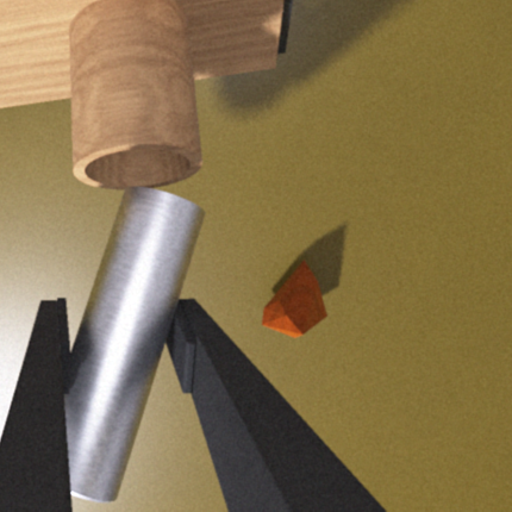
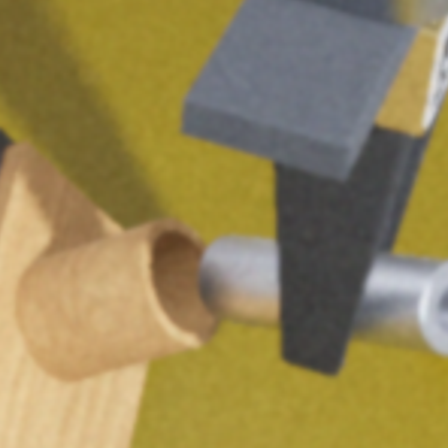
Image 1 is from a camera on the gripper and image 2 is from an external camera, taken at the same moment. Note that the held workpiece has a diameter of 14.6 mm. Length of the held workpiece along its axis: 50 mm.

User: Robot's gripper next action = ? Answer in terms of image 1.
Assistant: Tilt the held workpiece's tail end 21.3 degrees to the right and 5.0 degrees nearer to the camera, pivoting on its tip. Shift the held workpiece 0.44 cm to the left and 0.58 cm nearer to the camera. Then push it straight in.
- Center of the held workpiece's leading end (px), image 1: [164, 201]
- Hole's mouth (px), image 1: [136, 169]
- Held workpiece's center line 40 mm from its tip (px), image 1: [92, 424]
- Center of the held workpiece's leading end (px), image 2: [229, 278]
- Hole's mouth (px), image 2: [183, 282]
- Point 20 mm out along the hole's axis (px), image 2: [279, 252]
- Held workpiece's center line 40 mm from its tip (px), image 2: [406, 302]
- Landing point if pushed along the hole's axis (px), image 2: [208, 284]
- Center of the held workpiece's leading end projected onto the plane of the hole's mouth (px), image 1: [162, 178]
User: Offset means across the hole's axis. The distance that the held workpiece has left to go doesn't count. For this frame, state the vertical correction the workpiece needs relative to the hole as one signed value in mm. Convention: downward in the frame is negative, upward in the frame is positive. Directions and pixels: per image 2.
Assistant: +1.7 mm
